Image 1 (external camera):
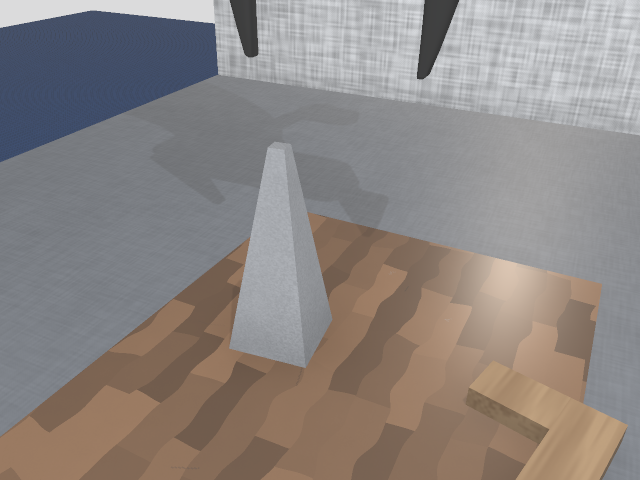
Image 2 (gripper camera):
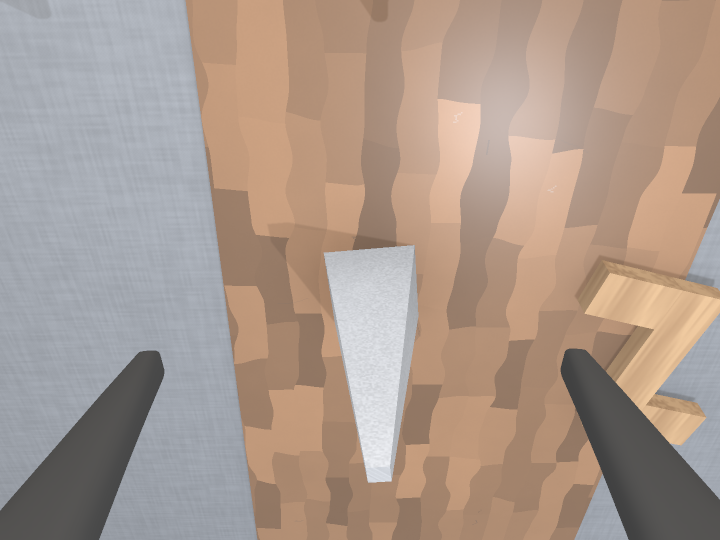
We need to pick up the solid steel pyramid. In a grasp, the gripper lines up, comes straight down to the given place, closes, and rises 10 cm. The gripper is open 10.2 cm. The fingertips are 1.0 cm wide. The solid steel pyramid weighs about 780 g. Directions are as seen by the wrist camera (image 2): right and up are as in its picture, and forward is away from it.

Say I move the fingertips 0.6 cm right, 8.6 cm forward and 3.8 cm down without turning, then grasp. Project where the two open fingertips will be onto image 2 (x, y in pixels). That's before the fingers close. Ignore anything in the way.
(251, 421) and (503, 420)

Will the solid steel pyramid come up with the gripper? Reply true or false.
true

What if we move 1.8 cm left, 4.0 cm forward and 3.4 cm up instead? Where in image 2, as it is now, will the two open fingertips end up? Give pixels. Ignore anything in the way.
(148, 238) and (463, 236)

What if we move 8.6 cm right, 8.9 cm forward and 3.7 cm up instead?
(447, 237) and (697, 236)

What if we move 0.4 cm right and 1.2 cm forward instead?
(192, 355) and (562, 353)

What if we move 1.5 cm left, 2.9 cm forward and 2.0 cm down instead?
(144, 412) and (478, 411)
